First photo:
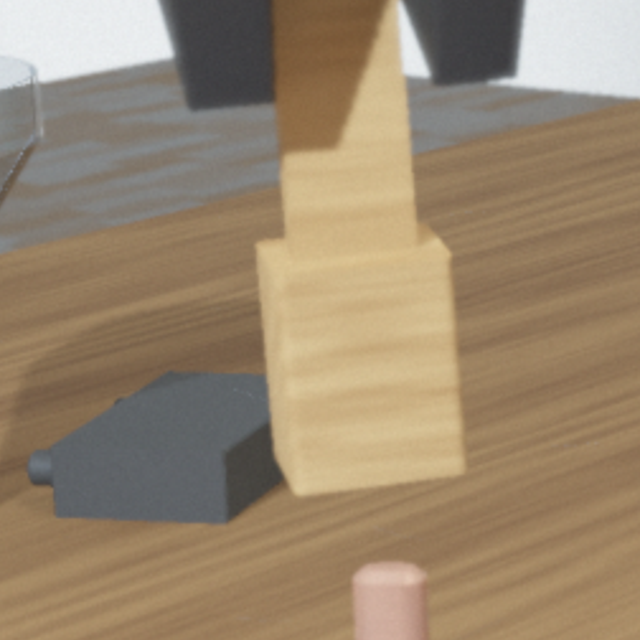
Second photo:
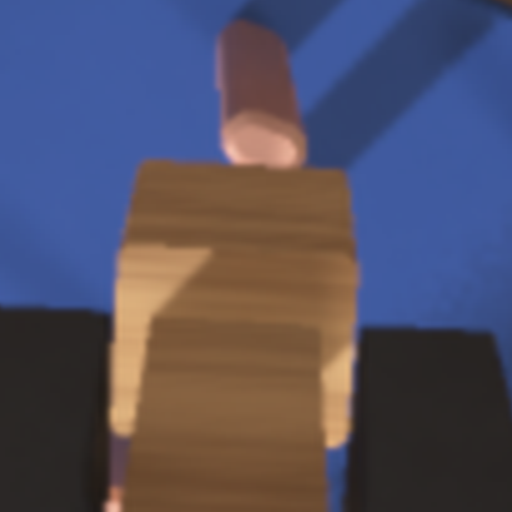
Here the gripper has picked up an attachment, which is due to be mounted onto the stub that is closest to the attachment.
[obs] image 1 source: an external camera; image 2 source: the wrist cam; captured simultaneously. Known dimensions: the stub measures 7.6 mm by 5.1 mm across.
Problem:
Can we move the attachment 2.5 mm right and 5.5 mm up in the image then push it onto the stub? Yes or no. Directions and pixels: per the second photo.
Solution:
No. Swing the attachment's back end 2° right and 2° up in the image, pivoting on its leading end. Turn it 20° clockwise, as seen from its back end. Then make that move, and slide it straight on.
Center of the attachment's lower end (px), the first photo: [370, 466]
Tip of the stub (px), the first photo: [389, 567]
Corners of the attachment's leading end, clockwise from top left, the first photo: [273, 455], [441, 434], [470, 476], [296, 499]
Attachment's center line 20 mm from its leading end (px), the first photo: [354, 272]
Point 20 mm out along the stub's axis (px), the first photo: [379, 377]
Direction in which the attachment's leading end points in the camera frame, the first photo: [0.04, 0.95, 0.31]
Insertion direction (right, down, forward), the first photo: [0.02, 0.96, 0.26]
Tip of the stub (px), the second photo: [265, 147]
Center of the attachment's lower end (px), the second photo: [239, 248]
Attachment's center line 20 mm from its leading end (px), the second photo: [234, 335]
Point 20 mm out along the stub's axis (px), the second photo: [273, 208]
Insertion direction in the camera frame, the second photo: [-0.03, -0.22, 0.97]
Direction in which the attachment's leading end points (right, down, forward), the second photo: [0.01, -0.26, 0.97]
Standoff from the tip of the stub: 12.4 mm
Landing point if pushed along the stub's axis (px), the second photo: [236, 208]
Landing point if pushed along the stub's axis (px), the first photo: [377, 585]
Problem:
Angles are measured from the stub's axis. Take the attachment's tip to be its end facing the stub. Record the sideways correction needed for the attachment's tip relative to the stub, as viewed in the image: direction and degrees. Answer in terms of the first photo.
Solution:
Left, 2°
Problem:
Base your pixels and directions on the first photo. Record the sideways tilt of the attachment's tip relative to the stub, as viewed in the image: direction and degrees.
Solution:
Right, 2°
